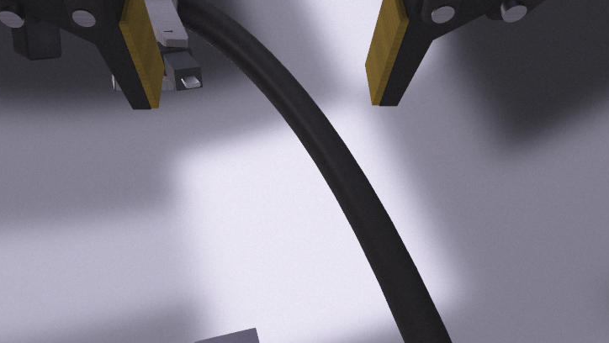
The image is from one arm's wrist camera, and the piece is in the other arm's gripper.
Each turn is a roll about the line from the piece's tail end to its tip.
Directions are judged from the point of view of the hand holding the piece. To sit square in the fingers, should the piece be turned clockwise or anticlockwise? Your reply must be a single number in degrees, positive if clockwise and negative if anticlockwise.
-8.8
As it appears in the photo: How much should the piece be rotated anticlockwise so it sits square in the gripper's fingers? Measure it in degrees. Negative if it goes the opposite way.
-8.8
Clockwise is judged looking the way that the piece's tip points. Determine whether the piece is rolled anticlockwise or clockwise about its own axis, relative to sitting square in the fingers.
clockwise
